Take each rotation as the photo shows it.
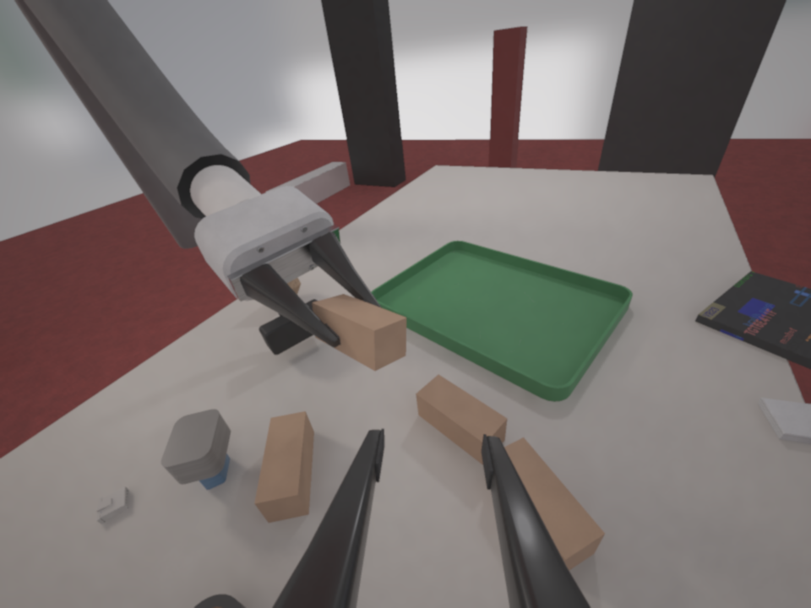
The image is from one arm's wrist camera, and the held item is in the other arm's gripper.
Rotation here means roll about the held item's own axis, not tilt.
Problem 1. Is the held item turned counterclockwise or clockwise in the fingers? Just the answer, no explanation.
clockwise
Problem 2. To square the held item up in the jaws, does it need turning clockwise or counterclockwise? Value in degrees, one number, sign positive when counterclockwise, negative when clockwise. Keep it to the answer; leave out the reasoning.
18.0
